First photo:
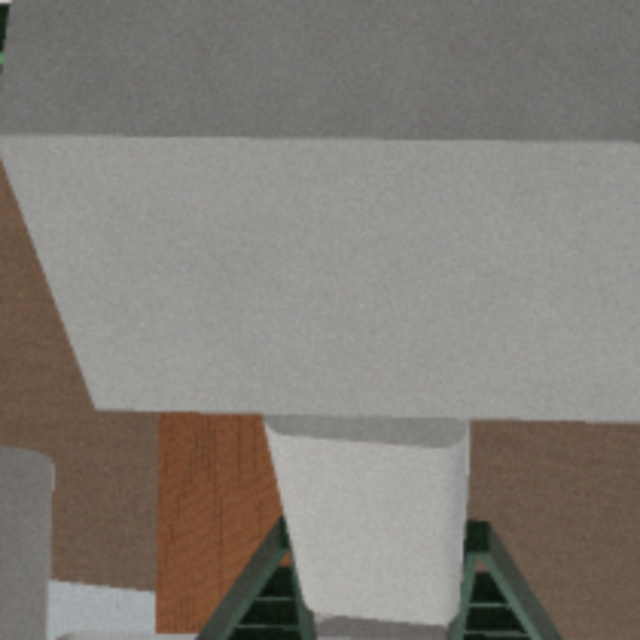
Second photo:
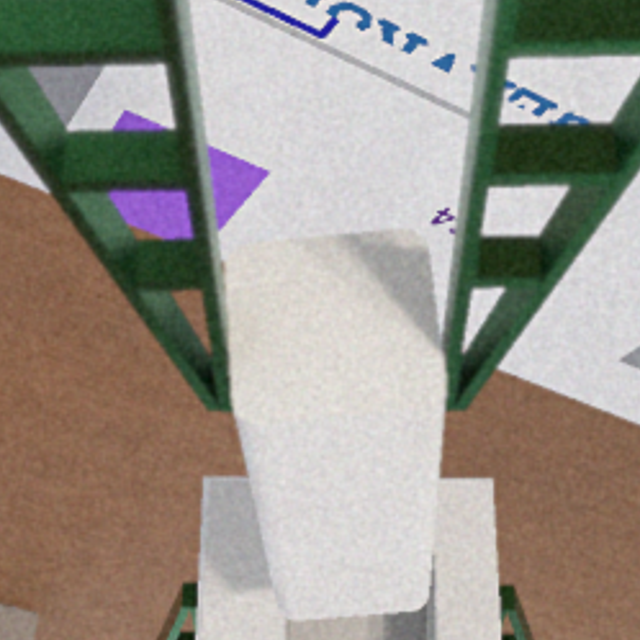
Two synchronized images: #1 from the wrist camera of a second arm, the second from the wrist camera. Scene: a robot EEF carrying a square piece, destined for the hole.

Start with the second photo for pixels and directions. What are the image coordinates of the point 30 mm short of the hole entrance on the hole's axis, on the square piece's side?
(365, 533)
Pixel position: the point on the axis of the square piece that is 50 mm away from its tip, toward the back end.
(337, 394)
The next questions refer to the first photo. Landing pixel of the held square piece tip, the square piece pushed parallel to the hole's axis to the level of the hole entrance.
(374, 243)
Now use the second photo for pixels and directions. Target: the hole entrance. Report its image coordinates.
(360, 604)
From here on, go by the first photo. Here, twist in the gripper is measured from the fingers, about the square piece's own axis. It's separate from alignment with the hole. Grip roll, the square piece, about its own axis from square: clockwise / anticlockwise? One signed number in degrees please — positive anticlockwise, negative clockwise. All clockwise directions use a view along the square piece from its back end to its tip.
5
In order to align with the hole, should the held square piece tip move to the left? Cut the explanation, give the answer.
Yes
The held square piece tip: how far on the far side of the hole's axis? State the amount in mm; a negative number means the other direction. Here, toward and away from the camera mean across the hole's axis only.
-0.2
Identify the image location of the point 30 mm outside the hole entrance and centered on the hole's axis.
(348, 361)
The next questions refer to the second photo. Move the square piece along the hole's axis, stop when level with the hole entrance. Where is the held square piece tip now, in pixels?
(345, 605)
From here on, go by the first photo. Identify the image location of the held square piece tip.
(371, 349)
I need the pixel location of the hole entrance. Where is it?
(347, 241)
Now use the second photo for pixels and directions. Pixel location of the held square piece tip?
(348, 544)
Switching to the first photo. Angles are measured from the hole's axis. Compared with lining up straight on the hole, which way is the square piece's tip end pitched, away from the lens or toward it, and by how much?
Away from the lens, 2°
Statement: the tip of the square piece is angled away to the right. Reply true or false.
false
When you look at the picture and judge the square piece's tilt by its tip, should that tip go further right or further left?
The tip should go further right.
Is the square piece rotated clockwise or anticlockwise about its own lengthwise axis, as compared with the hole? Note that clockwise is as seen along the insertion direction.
Anticlockwise
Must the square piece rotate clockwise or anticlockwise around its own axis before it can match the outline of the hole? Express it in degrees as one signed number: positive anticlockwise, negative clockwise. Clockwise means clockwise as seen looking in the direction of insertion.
-5
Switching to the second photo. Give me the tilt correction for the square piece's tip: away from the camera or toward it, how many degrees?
Toward the camera, 2°
